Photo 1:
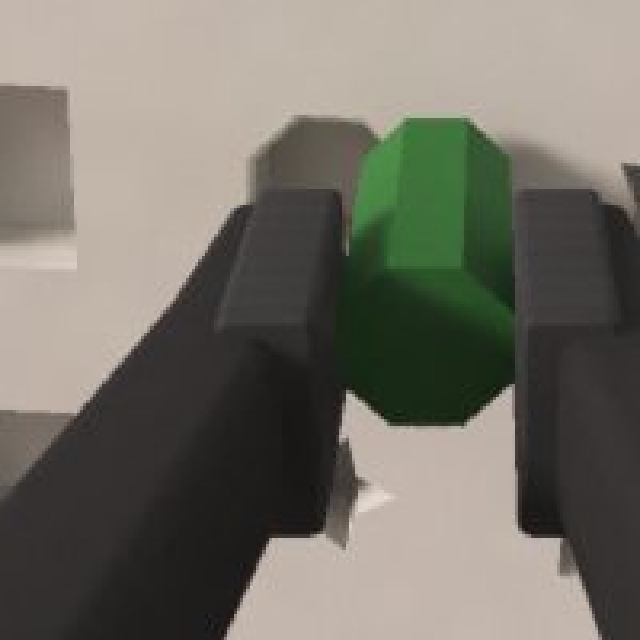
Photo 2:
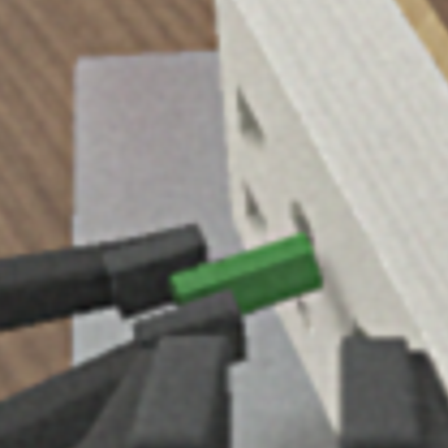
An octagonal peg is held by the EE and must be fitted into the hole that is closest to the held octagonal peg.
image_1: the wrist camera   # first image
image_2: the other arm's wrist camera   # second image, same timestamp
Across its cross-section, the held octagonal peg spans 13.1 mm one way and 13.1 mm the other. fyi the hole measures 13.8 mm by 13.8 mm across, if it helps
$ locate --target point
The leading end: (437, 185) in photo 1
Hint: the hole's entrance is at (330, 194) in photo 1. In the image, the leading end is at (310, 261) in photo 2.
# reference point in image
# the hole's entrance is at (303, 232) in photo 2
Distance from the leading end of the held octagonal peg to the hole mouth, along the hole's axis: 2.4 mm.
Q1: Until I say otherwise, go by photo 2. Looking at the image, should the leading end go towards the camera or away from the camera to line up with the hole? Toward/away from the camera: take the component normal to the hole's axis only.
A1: Away
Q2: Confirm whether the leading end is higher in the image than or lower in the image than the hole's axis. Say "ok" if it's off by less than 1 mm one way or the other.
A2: Lower
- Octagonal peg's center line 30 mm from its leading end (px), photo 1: (426, 343)
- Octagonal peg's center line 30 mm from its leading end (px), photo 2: (182, 303)
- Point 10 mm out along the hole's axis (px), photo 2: (262, 245)
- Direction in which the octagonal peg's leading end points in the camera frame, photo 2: [0.92, -0.32, 0.23]
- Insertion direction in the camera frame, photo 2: [0.92, -0.32, 0.23]
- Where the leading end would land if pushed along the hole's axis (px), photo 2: (320, 257)
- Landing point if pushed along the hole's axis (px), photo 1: (438, 175)
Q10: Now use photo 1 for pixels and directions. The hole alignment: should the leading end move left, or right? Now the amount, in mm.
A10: Left, 9.6 mm
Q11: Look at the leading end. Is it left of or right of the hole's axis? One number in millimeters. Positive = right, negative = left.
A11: +9.6
